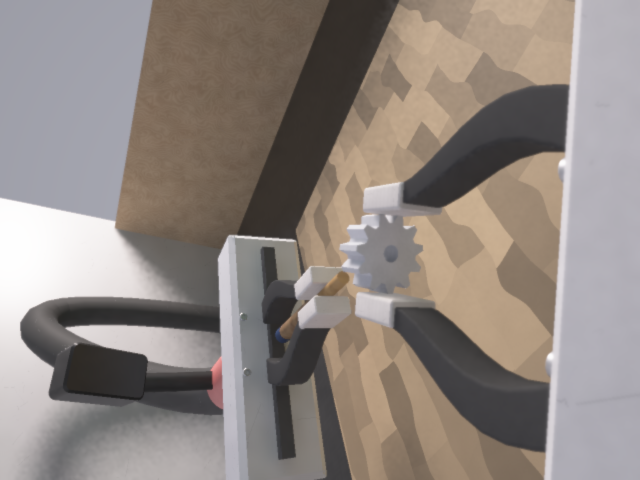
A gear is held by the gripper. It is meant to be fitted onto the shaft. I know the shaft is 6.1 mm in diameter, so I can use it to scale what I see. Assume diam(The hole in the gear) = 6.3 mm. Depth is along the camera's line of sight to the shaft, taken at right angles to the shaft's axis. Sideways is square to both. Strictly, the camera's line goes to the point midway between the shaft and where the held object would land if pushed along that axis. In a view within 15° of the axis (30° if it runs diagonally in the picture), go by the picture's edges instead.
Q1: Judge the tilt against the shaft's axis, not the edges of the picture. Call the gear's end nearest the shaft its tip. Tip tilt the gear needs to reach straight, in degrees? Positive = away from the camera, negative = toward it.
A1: -17.9°
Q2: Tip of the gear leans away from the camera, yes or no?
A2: Yes
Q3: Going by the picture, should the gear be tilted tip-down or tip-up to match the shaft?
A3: tip-down
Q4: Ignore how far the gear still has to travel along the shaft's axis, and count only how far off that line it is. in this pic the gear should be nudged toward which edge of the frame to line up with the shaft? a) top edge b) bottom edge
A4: a
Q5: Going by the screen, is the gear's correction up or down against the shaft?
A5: The correction is up on the screen.
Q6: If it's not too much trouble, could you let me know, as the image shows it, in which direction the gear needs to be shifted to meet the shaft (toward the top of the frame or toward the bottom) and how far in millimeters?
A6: Toward the top of the frame, 1 mm
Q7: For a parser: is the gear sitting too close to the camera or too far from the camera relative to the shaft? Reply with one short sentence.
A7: It is too close to the camera.
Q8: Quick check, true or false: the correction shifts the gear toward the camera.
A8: False
